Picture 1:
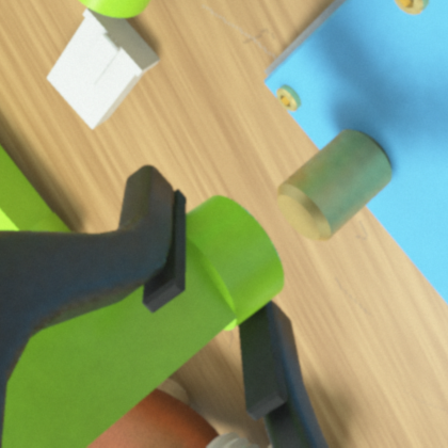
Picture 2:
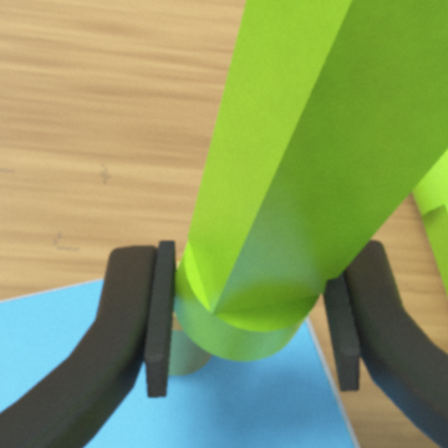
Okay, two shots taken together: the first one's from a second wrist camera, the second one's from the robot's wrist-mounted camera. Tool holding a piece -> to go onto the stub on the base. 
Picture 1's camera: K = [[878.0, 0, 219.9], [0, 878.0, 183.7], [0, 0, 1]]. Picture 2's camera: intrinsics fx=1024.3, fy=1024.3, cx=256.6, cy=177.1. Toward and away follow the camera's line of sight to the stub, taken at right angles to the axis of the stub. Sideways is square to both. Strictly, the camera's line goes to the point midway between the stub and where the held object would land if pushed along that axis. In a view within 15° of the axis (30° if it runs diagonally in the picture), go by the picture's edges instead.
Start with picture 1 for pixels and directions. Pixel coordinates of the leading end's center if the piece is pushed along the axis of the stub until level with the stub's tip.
[307, 189]
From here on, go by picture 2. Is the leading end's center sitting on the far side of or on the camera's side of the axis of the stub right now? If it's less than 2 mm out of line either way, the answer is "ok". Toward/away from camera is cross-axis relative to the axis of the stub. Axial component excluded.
camera's side
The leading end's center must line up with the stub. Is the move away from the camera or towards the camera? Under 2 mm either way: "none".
away
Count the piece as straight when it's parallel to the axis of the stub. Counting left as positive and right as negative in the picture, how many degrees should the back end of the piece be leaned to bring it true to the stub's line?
7°
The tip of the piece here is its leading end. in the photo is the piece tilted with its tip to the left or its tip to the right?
left
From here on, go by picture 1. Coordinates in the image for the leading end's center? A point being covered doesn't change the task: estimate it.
[245, 244]
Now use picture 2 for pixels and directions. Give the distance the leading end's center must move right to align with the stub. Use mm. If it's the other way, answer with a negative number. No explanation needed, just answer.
-7
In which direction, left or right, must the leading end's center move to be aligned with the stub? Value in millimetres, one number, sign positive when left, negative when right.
+7
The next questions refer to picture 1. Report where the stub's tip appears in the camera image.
[298, 217]
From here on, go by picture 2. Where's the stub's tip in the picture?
[183, 288]
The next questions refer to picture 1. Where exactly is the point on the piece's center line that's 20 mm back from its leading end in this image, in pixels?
[135, 322]
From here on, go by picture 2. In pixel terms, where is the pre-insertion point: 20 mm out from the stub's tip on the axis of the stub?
[193, 211]
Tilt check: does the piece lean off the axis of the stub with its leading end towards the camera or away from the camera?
away
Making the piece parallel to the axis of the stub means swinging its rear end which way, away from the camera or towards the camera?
away
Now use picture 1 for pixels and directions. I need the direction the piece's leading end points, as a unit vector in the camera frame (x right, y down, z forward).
[0.76, -0.50, 0.41]
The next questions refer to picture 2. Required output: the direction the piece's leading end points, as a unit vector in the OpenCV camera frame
[-0.24, 0.53, 0.81]
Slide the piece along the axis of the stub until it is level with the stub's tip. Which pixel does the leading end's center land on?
[227, 345]
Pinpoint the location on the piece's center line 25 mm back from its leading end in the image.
[290, 198]
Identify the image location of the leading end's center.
[237, 299]
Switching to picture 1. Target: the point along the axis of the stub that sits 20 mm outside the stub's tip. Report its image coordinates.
[208, 298]
